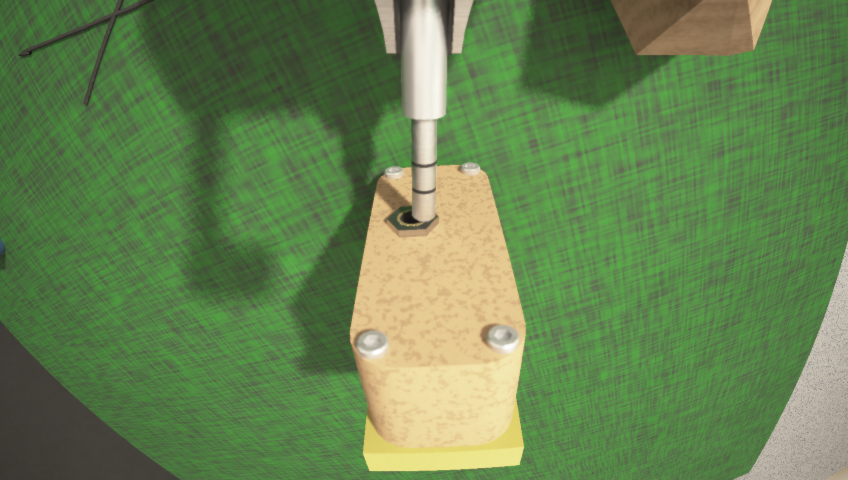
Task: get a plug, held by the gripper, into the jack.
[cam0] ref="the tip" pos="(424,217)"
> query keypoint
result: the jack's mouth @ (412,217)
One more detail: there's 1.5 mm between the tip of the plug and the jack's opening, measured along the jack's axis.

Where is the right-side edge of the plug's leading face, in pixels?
(432,217)
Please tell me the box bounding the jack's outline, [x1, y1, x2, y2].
[400, 210, 425, 224]
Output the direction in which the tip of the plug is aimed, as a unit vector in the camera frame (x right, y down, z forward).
[0.00, 0.82, 0.57]
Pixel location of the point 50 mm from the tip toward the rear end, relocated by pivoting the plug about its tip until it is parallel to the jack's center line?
(410,31)
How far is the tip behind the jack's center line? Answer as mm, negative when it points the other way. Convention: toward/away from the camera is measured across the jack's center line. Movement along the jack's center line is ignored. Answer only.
-3
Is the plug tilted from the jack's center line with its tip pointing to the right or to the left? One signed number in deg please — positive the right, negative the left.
-3
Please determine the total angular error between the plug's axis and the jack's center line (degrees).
3°
